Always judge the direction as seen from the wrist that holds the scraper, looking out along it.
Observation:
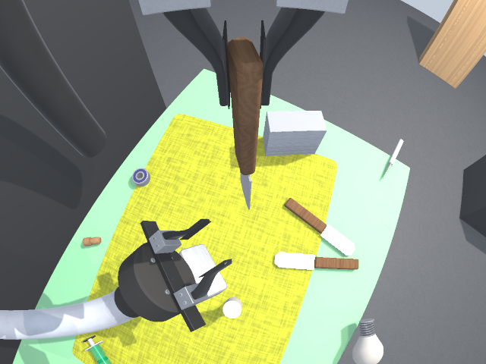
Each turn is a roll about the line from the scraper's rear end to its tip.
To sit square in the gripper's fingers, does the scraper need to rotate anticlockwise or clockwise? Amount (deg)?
clockwise, 15°
